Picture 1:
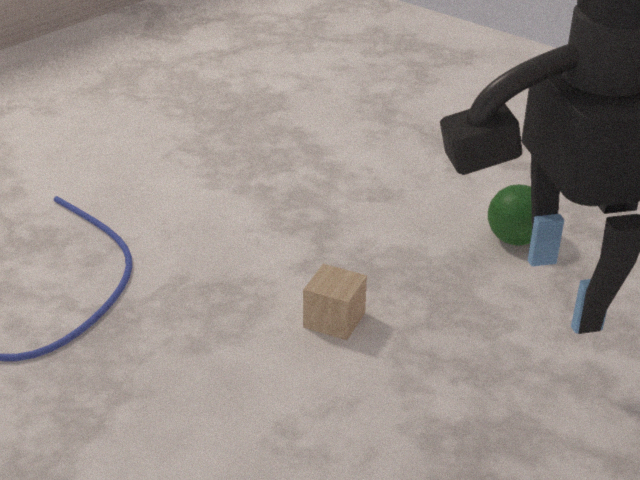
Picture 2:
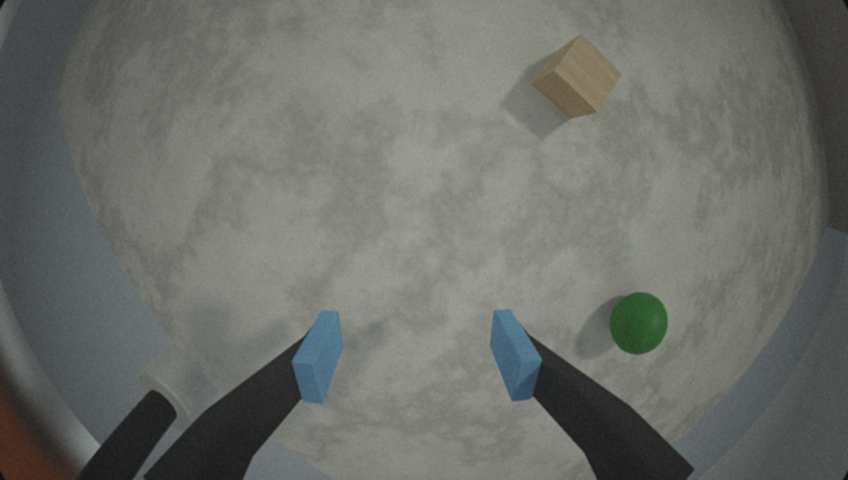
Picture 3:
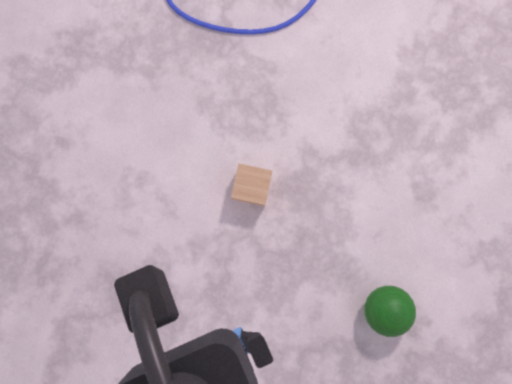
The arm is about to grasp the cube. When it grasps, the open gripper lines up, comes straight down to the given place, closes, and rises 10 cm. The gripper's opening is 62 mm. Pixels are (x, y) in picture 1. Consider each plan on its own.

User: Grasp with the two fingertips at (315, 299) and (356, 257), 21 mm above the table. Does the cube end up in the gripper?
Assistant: No

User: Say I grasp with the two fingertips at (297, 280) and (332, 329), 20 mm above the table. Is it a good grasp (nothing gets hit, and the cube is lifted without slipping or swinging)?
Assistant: No.

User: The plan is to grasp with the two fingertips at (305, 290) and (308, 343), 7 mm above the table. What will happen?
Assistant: It slips out as the fingers close.

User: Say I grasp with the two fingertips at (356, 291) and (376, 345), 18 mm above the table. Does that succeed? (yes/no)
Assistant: no

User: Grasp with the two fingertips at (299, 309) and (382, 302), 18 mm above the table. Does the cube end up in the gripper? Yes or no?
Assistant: Yes

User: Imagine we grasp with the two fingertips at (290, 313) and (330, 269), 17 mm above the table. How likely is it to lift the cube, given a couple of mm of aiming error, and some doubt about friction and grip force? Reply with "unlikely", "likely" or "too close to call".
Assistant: too close to call
